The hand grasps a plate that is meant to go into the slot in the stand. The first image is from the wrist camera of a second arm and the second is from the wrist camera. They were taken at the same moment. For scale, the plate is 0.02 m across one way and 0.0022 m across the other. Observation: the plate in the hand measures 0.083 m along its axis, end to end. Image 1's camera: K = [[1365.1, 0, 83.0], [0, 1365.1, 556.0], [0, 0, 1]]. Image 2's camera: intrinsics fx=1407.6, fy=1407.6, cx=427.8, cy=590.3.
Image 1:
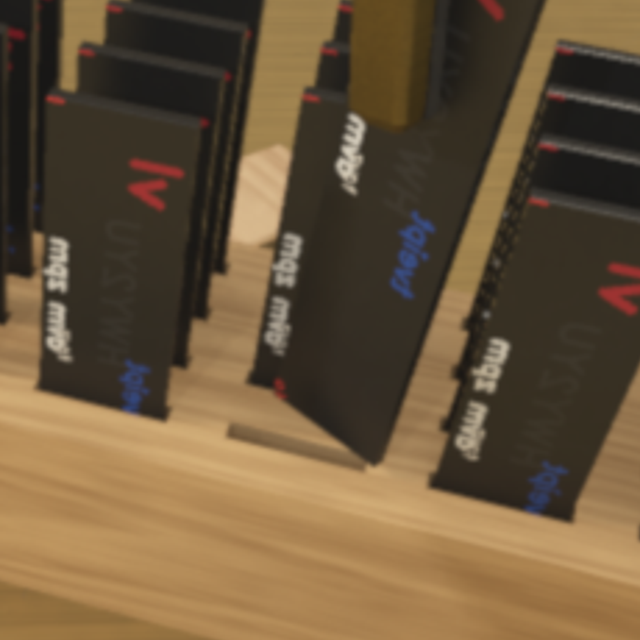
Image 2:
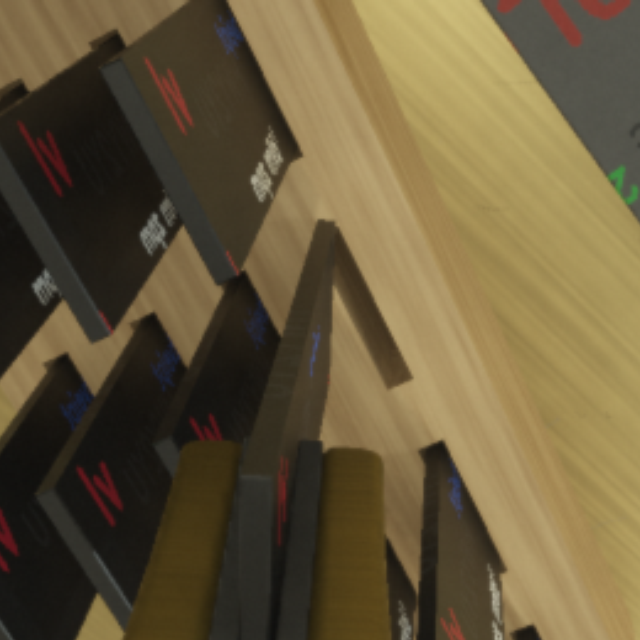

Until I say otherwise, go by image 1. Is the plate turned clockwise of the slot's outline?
Yes.
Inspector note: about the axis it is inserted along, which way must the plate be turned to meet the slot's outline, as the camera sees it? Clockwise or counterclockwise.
counterclockwise
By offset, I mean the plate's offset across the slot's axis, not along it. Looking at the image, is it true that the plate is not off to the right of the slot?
No
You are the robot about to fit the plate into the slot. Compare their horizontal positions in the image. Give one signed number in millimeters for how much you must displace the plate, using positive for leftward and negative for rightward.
+4 mm
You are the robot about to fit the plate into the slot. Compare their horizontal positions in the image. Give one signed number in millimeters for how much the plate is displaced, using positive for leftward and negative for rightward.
-4 mm
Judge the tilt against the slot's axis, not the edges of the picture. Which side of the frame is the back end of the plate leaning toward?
Right
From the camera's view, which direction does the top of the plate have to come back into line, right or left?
Left
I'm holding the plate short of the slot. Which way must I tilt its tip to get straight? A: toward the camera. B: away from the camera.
A
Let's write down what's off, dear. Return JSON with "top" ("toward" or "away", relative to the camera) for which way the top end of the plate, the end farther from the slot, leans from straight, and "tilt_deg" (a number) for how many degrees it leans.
{"top": "toward", "tilt_deg": 3}
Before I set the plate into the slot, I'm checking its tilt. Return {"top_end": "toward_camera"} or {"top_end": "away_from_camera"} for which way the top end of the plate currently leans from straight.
{"top_end": "toward_camera"}
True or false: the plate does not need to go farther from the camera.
True
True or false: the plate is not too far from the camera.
False
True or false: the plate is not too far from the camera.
False
